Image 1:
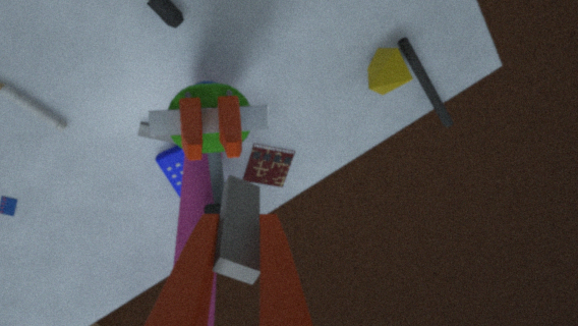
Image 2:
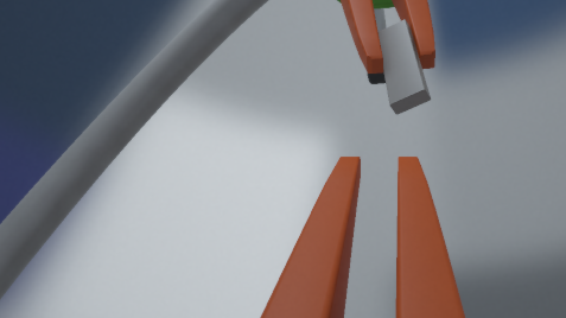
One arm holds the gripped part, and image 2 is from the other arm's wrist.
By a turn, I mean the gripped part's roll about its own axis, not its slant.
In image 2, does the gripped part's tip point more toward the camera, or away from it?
Toward
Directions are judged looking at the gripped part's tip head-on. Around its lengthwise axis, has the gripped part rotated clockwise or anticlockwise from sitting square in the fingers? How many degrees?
Anticlockwise, 25°
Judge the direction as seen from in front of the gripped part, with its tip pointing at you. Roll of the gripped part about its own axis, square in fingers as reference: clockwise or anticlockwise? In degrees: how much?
Anticlockwise, 25°
